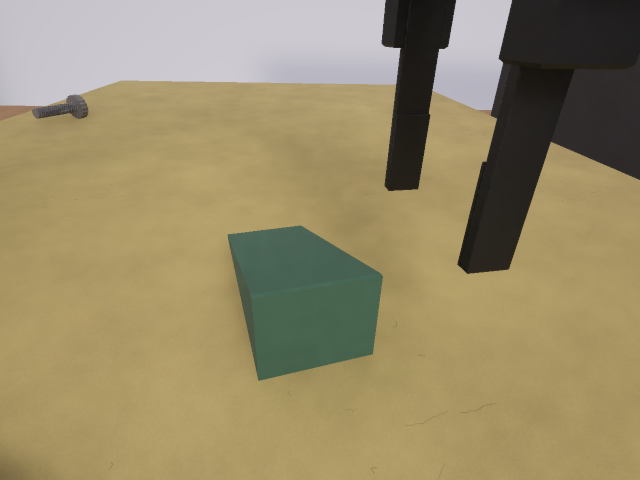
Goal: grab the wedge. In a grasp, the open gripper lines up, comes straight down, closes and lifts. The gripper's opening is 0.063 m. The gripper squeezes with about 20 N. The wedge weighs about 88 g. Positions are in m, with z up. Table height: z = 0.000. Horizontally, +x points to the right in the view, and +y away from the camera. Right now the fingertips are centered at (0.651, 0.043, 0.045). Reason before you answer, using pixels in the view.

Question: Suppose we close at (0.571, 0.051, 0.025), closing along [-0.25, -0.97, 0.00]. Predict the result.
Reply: Open fingertips: (202, 292) and (266, 219)
Their height above the table: 0.025 m
Way in: clear.
The fingers overlap it by 0.001 m from their tips.
They only catch its edge, so the first finger pushes it aside.
Answer: A finger catches its edge, and pushes it aside.
